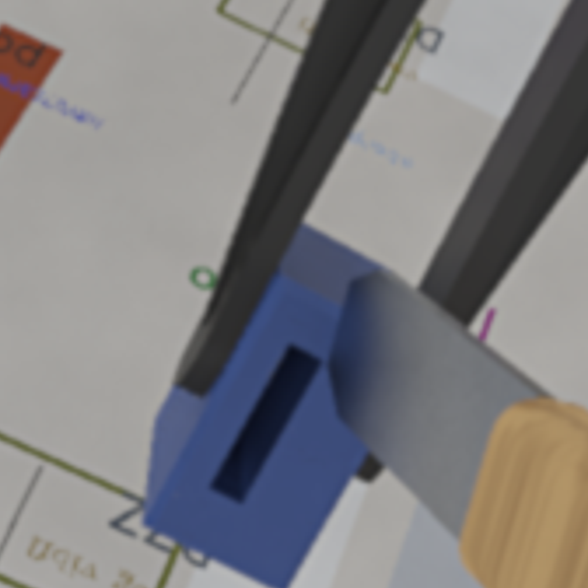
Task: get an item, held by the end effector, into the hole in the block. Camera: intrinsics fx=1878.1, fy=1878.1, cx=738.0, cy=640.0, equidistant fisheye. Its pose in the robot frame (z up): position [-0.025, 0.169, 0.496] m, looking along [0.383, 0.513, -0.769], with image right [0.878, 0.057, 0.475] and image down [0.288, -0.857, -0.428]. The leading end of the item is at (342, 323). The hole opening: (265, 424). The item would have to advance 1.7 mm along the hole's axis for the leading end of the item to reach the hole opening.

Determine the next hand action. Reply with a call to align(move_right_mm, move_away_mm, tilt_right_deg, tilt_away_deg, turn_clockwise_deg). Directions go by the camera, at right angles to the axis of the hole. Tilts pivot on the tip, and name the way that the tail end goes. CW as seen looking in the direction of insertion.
align(-10.6, 11.3, -15, -6, 15)

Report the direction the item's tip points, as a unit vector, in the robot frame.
[-0.29, 0.73, -0.62]

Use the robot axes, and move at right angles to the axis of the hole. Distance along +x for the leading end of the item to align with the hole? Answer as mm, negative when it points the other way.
-4.0

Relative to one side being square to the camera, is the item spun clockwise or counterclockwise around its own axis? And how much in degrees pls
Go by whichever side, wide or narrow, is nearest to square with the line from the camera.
Counterclockwise, 30 degrees

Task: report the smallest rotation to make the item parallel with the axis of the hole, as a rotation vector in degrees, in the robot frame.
[2, -10, -13]
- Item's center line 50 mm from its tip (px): (518, 482)
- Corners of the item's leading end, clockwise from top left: (349, 281), (357, 282), (334, 366), (326, 364)
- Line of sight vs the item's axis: 27 degrees
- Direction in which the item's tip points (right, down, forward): [-0.51, -0.44, 0.74]
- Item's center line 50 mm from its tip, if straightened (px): (372, 456)
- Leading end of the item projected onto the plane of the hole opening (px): (341, 320)
